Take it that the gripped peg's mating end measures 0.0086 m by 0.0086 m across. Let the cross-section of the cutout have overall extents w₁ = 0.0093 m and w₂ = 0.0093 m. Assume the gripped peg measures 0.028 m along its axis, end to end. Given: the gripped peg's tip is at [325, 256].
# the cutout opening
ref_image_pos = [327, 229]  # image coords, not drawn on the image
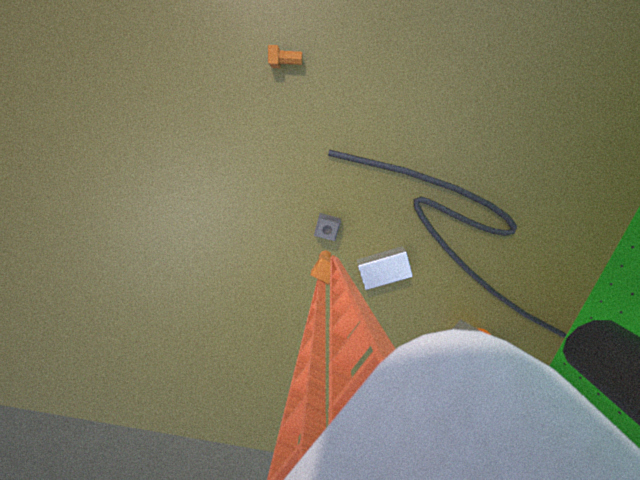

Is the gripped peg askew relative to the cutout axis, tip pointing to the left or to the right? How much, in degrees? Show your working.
Tip at [325, 256]
20 mm back along its center line: [325, 267]
If it were straight, that would be at [325, 267]
The difference has a component of 0.0 px to the left
At about 1.58 px/mm, that's 0.0 / 1.58 = 0.0 mm
Its rear end leans asin(0.0 / 20) = 0° that way
So: 0°
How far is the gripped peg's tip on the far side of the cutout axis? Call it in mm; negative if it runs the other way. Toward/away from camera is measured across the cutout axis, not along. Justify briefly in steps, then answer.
Tip at [325, 256], cutout at [327, 229]
Gap along the axis ≈ 75.6 mm
Pushed straight in, it lands at [326, 228]
Its miss has a component of 1.5 px nearer to the camera
Scale that way ≈ 1.0 px/mm
Offset = 1.5 / 1.0 = 1.5 mm
So: -1.5
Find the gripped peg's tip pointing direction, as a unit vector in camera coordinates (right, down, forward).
[0.03, -0.29, 0.96]
